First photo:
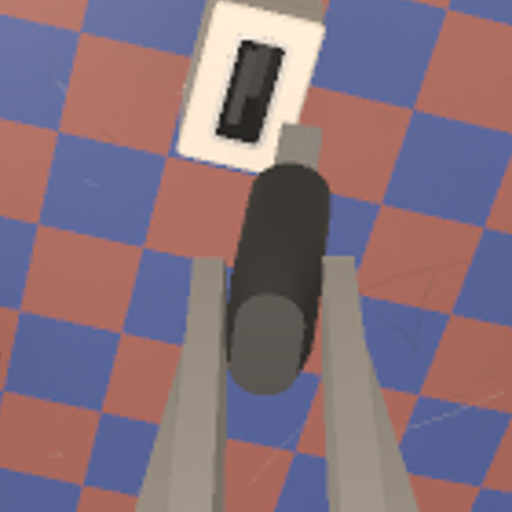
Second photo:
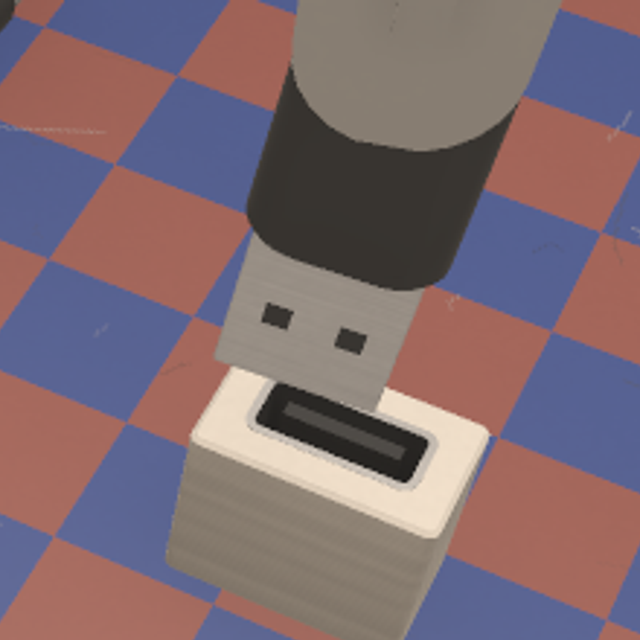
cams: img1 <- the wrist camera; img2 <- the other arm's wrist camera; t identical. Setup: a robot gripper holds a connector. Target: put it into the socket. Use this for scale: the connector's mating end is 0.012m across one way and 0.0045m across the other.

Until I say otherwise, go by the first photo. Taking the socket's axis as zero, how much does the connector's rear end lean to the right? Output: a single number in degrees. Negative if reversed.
-5

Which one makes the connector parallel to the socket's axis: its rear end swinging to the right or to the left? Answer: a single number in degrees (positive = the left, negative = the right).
-5

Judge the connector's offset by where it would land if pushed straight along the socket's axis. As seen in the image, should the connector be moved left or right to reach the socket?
Left

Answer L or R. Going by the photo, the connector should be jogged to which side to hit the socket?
L

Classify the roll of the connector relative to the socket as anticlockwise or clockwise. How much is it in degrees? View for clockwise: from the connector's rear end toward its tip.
Anticlockwise, 8°

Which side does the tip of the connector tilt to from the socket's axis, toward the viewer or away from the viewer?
Away

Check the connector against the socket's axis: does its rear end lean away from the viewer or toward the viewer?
Toward

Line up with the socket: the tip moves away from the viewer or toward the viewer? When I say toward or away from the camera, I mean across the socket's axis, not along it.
Toward

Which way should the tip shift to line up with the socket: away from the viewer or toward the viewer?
Toward

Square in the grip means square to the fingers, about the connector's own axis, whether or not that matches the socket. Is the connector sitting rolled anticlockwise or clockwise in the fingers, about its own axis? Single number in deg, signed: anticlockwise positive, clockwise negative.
-8
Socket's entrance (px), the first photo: x=249, y=92
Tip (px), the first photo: x=295, y=174
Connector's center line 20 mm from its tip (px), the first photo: x=280, y=260
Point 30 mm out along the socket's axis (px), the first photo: x=247, y=230
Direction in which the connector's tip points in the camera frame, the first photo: [0.09, -0.42, 0.90]
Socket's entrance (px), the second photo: x=341, y=431
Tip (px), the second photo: x=299, y=368
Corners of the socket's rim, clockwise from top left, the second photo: x=277, y=378, x=431, y=440, x=407, y=485, x=252, y=422
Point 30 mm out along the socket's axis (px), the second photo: x=430, y=127
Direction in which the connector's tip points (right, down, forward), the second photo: [-0.13, 0.62, 0.78]
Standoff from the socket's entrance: 11 mm
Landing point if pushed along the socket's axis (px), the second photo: x=273, y=468
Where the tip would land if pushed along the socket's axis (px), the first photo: x=293, y=128

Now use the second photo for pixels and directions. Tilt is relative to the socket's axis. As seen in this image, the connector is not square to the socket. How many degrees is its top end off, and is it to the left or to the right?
4 degrees, to the right

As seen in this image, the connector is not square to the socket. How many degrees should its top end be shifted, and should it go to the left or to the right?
4 degrees, to the left
